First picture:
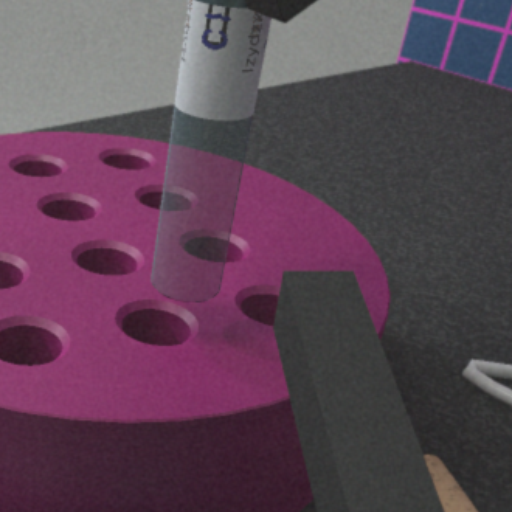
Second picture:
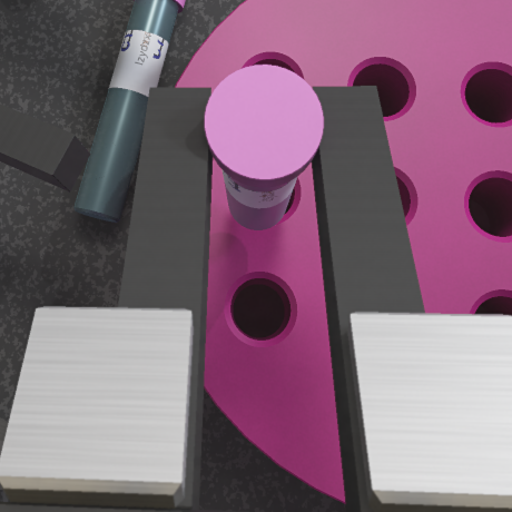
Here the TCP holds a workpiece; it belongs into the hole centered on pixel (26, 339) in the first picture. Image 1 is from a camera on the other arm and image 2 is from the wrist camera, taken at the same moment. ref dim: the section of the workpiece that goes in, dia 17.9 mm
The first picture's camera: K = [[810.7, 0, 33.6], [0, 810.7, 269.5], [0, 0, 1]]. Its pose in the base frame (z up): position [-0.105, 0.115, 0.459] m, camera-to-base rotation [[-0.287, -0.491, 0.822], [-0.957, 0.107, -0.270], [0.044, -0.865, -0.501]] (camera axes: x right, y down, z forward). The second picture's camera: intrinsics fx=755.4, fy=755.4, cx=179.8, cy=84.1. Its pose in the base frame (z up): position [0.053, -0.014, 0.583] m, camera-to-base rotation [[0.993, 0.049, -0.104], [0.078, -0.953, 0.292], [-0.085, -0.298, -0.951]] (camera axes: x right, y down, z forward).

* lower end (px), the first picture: (184, 286)
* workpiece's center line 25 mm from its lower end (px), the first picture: (199, 198)
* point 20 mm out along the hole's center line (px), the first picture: (30, 272)
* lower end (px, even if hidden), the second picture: (257, 201)
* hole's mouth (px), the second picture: (270, 83)
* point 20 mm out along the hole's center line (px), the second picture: (272, 63)
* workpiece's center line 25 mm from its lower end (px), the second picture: (258, 187)
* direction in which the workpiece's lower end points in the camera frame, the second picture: [0.09, 0.30, 0.95]
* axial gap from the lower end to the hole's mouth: 12.0 mm
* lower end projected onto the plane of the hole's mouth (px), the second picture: (256, 206)
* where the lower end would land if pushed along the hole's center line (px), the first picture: (178, 324)
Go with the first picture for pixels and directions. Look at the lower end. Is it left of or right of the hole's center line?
right
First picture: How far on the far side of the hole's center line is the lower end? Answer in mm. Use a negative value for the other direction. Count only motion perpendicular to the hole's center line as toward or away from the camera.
14.8
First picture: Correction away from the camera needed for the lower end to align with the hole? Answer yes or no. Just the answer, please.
no
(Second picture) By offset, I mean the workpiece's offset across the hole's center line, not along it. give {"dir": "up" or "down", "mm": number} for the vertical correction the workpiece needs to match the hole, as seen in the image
{"dir": "up", "mm": 41.3}
